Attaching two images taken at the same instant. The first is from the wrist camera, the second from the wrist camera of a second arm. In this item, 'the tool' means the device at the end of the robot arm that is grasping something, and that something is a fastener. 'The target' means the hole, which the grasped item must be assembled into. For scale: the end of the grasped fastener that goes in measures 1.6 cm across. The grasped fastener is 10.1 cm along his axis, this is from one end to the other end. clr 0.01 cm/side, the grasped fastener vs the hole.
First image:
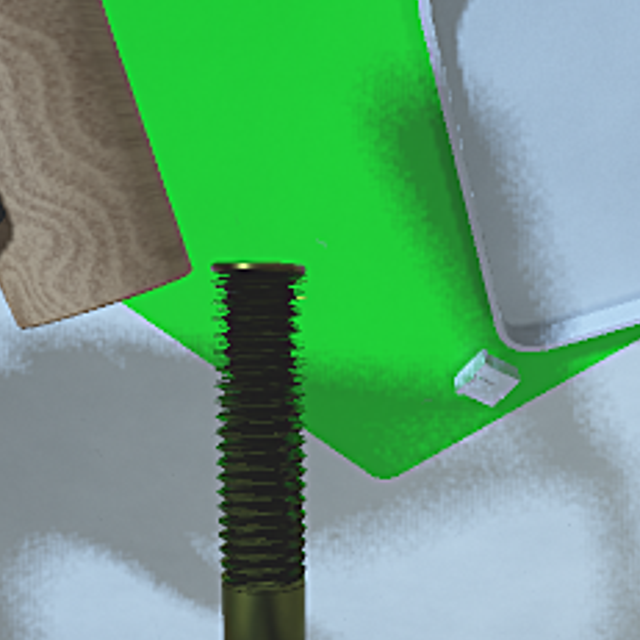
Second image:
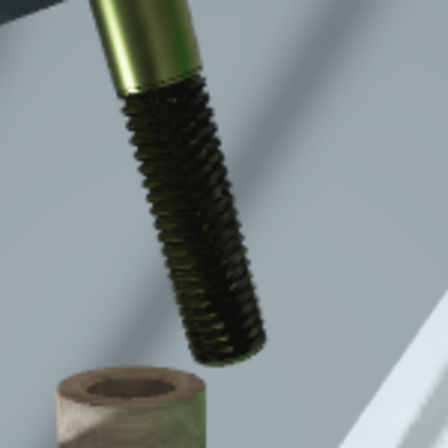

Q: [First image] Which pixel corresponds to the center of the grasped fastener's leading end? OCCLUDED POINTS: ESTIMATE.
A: (258, 264)
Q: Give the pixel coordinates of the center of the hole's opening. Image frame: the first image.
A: (107, 299)
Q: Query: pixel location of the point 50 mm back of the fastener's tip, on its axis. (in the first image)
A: (263, 566)
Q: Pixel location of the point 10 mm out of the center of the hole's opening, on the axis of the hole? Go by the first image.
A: (134, 366)
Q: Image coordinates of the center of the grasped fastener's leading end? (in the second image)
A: (229, 348)
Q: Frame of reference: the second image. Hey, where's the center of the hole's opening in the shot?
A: (131, 383)
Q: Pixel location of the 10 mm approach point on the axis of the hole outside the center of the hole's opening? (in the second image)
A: (129, 329)
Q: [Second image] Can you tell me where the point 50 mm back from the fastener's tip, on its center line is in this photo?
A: (162, 91)
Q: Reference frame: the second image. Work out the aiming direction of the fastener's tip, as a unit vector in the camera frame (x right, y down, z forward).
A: [0.24, 0.83, 0.51]
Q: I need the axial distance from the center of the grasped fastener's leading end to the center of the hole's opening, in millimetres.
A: 2 mm
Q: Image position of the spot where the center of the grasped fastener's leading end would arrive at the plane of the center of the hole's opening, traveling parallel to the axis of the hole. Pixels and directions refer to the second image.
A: (229, 360)
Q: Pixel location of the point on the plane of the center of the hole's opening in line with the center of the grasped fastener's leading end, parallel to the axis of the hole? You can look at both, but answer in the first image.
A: (253, 248)
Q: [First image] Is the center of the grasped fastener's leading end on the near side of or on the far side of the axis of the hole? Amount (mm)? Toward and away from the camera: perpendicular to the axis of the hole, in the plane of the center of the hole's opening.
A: Far side, 8 mm
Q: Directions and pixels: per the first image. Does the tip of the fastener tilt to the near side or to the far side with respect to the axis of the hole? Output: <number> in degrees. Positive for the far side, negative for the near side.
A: +6
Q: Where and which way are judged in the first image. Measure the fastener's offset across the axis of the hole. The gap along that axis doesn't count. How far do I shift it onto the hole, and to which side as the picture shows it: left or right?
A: 24 mm to the left
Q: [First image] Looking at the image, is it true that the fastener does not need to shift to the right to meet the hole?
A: Yes
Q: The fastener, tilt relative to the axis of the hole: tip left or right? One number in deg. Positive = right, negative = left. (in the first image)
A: +18
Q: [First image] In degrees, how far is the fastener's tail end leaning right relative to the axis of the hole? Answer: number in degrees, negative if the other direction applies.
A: -18
